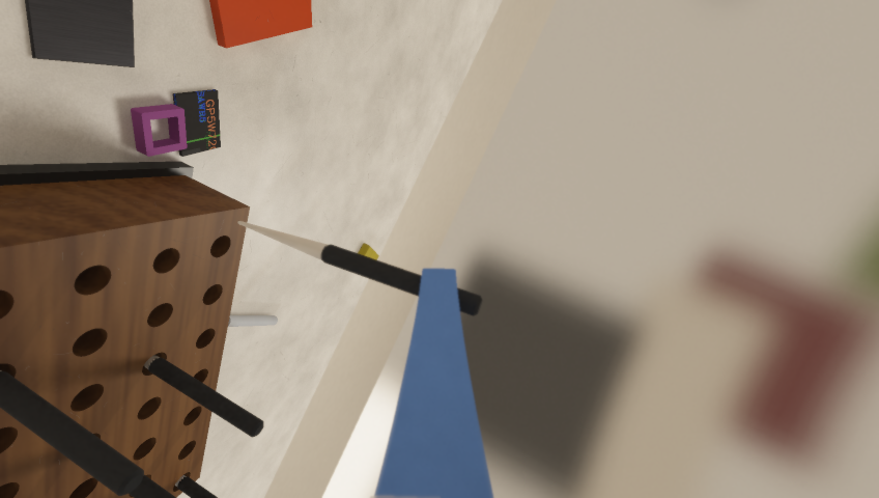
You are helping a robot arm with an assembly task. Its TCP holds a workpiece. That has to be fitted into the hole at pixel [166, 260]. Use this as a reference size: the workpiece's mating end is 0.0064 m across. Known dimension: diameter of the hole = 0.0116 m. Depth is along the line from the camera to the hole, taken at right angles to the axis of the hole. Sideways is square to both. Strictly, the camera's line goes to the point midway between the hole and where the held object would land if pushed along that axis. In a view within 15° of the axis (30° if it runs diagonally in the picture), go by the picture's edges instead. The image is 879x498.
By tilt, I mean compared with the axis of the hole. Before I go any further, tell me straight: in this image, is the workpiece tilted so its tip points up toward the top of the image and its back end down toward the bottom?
No
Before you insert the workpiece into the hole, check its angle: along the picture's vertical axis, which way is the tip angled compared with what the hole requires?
Down
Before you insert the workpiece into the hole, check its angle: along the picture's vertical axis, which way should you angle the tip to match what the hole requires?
Up
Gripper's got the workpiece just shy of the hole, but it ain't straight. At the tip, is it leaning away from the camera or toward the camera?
Away
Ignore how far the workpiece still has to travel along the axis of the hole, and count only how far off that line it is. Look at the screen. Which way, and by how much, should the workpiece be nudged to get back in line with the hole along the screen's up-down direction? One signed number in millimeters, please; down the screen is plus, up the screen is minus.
+27 mm
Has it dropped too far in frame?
No
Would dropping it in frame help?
Yes
